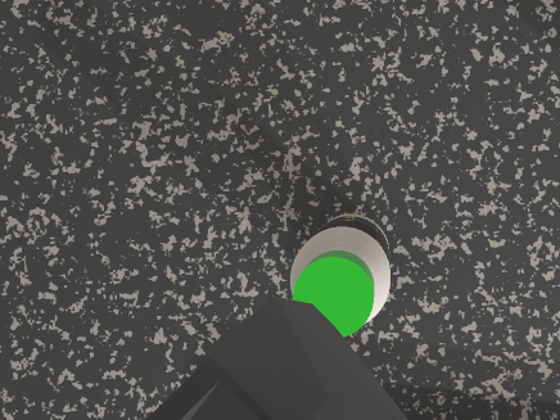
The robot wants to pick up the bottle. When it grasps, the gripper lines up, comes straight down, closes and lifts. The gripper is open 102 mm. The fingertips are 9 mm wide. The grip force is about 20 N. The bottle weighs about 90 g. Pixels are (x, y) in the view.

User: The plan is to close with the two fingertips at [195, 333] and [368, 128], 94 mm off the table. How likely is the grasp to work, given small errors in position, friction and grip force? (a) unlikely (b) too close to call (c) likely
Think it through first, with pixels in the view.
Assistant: Way in: clear.
Between the pads: nothing. They close 10 mm to the side of it.
Answer: a
